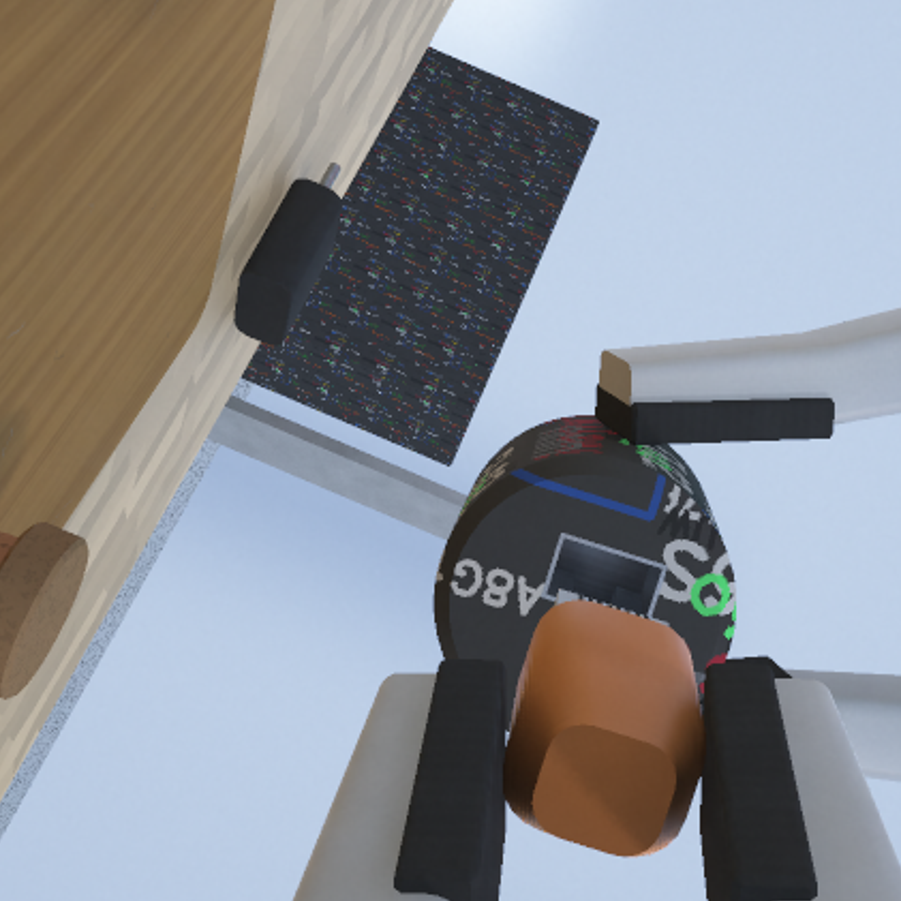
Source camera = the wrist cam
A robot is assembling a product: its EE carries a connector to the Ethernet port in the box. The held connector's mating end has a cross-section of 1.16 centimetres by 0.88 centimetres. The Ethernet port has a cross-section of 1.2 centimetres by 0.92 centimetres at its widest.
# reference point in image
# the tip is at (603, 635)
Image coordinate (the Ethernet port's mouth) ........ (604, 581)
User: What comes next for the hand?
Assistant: It's lined up and straight, so guide it straight in.
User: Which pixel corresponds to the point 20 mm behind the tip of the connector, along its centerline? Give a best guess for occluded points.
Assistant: (604, 696)
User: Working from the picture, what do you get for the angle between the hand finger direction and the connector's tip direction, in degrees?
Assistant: 12
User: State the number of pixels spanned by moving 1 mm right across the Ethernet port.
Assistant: 8.6
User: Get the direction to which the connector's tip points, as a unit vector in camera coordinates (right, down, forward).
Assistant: [0.02, -0.08, 1.00]
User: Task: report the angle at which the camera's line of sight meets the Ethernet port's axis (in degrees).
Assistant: 13
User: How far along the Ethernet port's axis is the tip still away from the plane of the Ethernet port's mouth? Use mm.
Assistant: Unclear when looking along the axis: about 7 to 26 mm. A side view would settle it.
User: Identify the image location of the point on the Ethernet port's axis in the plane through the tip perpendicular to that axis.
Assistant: (605, 636)
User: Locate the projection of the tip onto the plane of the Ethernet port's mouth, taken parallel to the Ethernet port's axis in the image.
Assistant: (603, 580)
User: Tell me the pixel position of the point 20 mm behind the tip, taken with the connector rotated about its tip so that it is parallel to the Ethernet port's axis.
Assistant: (604, 695)
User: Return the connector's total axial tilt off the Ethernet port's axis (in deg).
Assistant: 0
